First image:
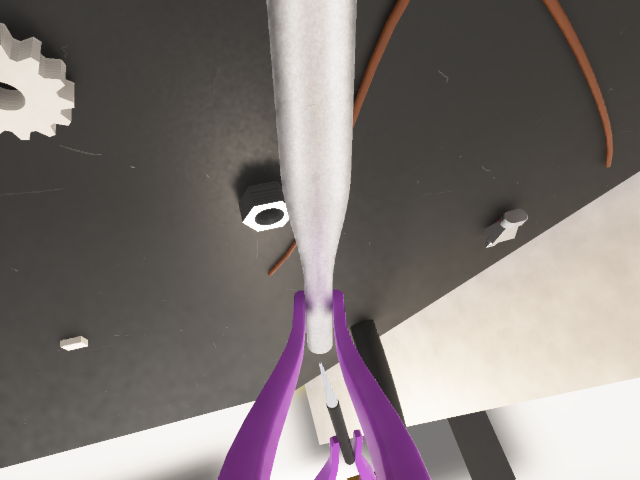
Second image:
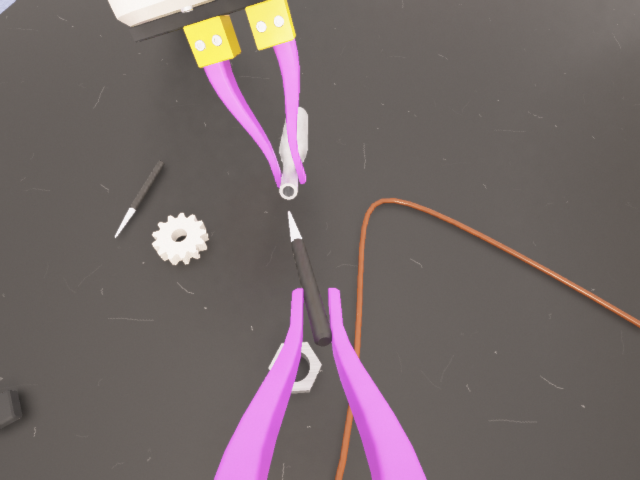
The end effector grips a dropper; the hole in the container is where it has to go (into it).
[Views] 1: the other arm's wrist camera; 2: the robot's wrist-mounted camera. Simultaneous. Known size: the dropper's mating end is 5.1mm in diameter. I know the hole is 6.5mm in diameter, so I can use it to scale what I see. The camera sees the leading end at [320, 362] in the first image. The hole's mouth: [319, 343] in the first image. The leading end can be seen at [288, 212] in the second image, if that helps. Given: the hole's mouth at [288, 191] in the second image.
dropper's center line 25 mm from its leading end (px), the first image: [330, 397]
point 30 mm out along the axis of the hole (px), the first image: [321, 392]
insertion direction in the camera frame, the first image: [-0.02, -0.84, -0.54]
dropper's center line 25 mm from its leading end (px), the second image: [296, 237]
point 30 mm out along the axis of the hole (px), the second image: [285, 219]
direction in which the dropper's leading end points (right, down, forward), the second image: [-0.20, -0.52, 0.83]
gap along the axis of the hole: 16.0 mm
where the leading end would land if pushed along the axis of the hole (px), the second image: [290, 197]
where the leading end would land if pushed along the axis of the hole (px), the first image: [319, 335]
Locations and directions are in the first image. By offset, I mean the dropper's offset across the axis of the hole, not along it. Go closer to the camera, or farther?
Closer.
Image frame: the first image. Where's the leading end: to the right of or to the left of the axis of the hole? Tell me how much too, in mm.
left, 0.1 mm
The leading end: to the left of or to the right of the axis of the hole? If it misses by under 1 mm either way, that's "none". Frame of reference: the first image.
none
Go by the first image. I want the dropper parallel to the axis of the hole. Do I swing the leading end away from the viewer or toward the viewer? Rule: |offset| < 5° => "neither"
neither
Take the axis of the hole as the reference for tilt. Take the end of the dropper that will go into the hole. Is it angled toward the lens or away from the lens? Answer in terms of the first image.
Toward the lens
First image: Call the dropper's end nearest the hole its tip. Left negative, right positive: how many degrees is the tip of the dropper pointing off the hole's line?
-10°
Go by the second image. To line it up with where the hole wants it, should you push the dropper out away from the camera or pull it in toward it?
Pull in
